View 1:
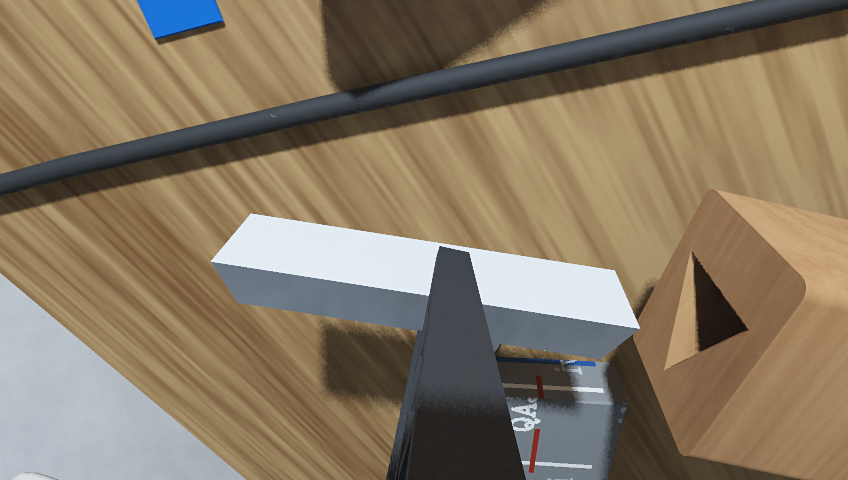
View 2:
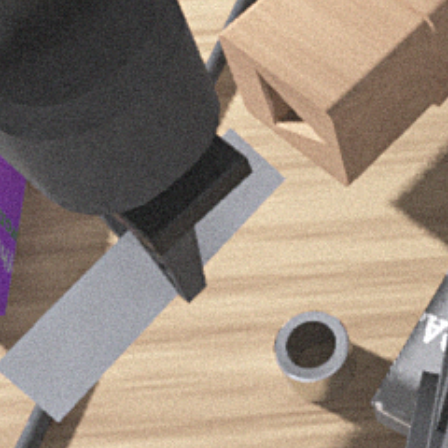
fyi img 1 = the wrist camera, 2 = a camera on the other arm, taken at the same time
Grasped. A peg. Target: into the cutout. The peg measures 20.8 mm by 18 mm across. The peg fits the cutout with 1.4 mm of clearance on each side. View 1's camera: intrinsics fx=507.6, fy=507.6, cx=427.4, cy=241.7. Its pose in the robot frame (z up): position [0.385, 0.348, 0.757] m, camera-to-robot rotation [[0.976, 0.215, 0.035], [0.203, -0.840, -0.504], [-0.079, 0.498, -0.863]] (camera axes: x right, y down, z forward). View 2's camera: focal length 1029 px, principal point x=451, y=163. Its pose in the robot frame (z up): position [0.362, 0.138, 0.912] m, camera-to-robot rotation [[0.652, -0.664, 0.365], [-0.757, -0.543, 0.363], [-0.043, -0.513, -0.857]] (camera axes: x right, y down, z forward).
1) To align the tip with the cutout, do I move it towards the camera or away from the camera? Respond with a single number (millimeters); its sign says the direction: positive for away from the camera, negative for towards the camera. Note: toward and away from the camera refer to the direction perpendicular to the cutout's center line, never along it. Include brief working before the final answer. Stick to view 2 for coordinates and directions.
View 2: tip at x=254, y=157, cutout at x=285, y=113
View 1: tip at x=617, y=319, cutout at x=697, y=315
Let g be the gap along the axis, d the offset away from view 2's camera, and s the offset downward in view 2
s ≈ 3.4 mm
In view 2 it looks 14.8 mm out along the axis: 0.96 g + 0.29 d = 14.8
In view 1 it looks 4.5 mm across the axis (down is positive): -0.89 d + 0.45 s = 4.5
Solving: g = 16.4 mm, d = -3.3 mm
Answer: 3.3
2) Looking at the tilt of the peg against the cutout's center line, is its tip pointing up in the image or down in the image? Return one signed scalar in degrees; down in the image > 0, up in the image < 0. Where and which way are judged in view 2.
-3
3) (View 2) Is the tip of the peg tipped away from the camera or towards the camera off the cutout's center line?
Away
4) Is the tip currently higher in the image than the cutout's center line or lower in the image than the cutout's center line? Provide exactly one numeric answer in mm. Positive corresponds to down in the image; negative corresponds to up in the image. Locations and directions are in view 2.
3.4
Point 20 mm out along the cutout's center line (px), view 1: x=608, y=296
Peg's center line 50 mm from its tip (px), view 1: x=391, y=283
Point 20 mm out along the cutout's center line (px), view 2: x=234, y=158
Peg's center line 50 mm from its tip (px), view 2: x=126, y=290
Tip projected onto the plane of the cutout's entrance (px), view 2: x=295, y=119
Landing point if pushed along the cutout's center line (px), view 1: x=689, y=334
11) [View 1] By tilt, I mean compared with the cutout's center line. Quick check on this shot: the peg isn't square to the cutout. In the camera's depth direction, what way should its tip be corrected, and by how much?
Away from the camera, 2°
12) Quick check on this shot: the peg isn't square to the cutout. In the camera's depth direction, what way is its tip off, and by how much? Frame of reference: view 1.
Toward the camera, 2°
